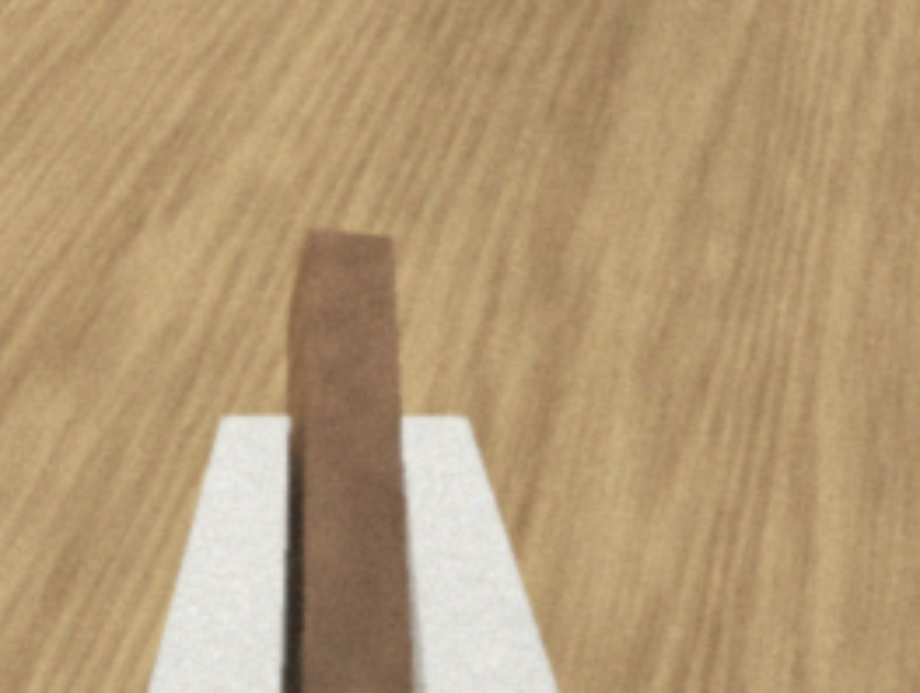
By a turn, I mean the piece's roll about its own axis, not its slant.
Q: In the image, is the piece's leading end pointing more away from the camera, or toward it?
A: away
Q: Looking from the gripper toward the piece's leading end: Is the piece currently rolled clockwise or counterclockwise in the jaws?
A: clockwise
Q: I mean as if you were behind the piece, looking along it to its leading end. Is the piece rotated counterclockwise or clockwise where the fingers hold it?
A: clockwise
